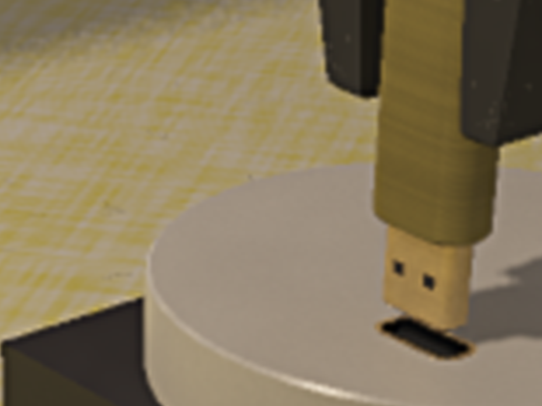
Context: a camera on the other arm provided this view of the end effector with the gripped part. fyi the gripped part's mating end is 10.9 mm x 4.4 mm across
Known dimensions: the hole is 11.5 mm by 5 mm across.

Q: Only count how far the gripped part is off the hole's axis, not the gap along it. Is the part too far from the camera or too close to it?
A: Too far from the camera, by 1.9 mm.
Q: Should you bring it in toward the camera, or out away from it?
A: In toward the camera
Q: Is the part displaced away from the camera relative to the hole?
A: Yes
